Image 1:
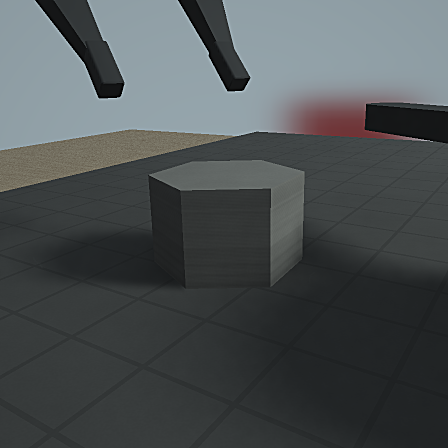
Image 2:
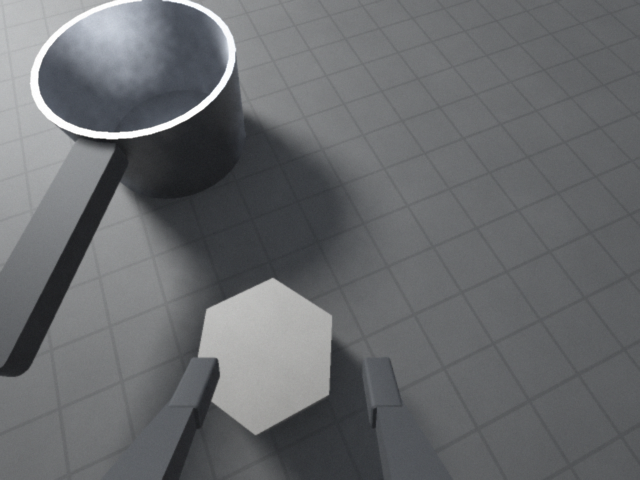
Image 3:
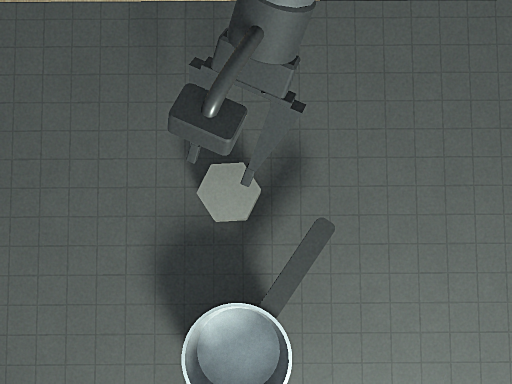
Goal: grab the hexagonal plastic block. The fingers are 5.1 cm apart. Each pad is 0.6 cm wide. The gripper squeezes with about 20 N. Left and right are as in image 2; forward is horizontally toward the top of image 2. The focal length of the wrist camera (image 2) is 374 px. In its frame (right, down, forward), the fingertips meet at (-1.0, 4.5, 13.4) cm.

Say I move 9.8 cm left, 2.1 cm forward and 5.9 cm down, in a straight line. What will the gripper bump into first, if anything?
The hexagonal plastic block
